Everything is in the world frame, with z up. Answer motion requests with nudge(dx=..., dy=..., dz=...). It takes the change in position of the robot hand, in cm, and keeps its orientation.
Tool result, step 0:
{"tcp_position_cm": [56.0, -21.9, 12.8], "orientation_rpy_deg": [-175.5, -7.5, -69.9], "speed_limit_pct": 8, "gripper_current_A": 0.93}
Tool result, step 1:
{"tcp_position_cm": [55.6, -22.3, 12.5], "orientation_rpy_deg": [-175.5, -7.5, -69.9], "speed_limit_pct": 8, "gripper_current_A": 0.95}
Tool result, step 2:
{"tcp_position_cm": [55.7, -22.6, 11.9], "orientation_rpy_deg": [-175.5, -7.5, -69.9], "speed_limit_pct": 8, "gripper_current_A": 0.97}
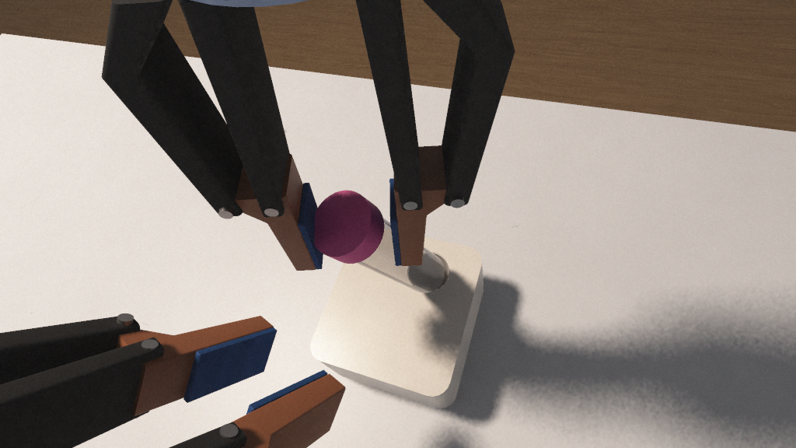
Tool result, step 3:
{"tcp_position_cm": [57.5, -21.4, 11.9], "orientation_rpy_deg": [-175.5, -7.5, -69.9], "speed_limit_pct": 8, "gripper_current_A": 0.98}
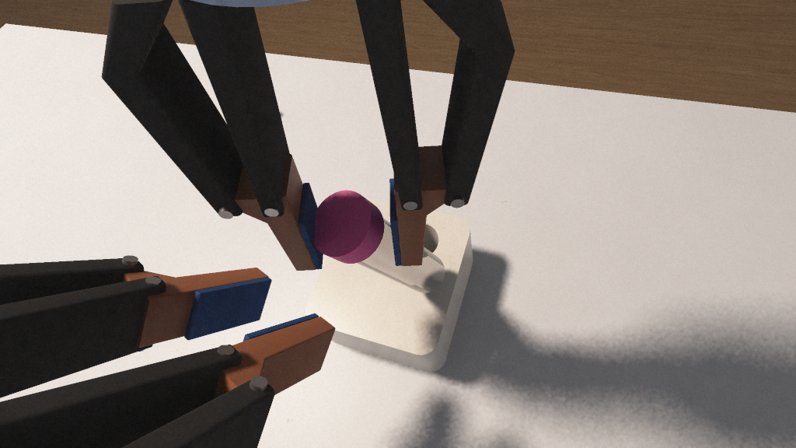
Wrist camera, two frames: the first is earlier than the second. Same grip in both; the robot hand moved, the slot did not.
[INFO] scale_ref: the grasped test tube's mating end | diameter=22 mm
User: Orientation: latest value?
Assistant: [-175.5, -7.5, -69.9]

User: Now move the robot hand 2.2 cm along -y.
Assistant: nudge(dx=0.0, dy=-2.2, dz=0.0)
